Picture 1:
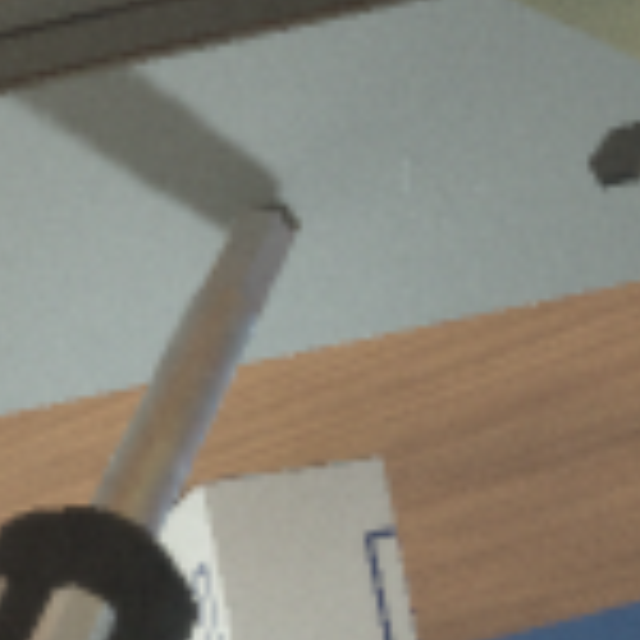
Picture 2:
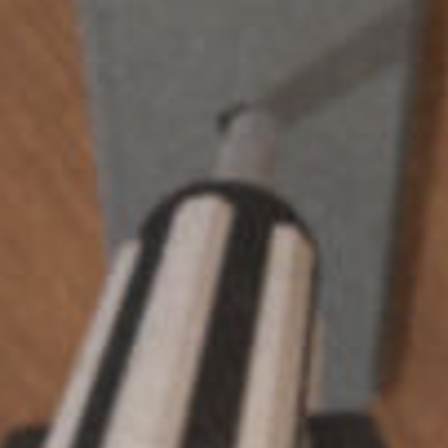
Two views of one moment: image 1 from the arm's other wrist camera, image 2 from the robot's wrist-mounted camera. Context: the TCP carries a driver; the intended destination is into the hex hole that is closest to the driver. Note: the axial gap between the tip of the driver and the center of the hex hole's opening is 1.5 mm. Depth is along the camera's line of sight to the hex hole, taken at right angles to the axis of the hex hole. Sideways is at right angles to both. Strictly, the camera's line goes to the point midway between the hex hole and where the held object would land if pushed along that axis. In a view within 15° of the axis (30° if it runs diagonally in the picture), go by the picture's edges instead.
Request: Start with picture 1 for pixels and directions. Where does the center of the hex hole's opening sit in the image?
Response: [263, 233]
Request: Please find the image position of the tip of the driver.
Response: [262, 230]
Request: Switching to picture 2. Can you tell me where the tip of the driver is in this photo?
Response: [255, 130]
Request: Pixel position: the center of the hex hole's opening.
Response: [243, 123]
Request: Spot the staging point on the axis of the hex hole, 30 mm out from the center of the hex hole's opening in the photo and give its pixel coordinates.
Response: [255, 345]
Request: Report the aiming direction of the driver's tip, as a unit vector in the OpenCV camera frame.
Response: [0.16, -0.48, 0.86]
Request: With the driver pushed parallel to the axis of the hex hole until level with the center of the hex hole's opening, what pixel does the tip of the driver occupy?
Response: [255, 120]
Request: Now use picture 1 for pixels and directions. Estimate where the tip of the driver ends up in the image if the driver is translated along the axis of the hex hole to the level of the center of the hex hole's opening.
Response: [258, 220]
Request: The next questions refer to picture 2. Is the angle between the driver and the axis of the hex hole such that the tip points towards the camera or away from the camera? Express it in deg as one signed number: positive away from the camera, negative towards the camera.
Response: 32
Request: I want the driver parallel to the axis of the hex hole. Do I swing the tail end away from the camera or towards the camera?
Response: away
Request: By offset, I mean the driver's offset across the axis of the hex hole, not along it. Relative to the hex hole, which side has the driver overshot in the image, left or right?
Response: Right
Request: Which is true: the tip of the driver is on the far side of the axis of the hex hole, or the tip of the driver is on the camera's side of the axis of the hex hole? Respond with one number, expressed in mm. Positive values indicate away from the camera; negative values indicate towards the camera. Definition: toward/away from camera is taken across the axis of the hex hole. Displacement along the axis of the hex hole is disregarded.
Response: -0.4
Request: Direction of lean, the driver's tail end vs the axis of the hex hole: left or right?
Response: left
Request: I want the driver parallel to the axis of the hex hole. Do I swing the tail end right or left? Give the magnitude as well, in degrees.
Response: 5 deg right
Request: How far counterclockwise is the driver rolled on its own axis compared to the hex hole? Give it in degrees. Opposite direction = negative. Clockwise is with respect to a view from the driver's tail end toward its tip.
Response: 1
